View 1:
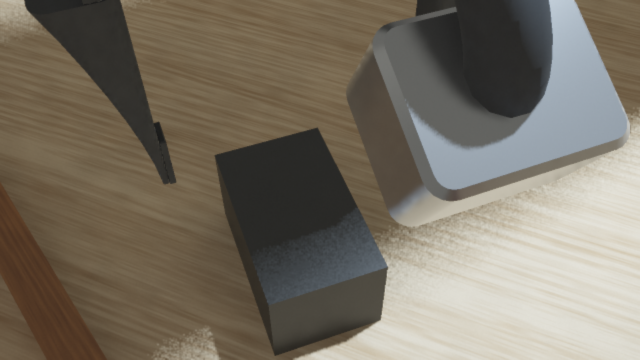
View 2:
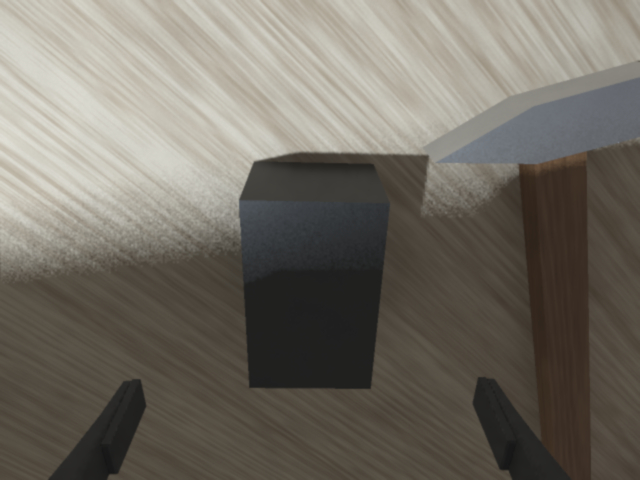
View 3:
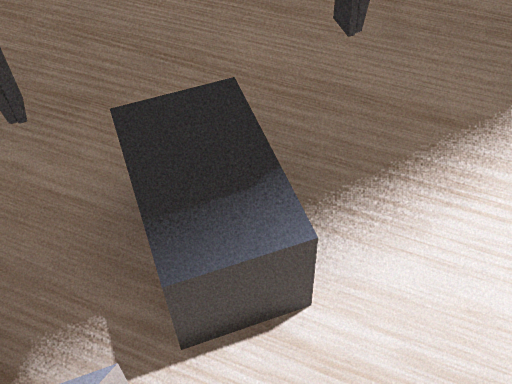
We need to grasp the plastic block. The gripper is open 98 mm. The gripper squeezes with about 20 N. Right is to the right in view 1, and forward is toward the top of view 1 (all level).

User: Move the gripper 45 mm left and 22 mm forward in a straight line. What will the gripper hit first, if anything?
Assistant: Nothing
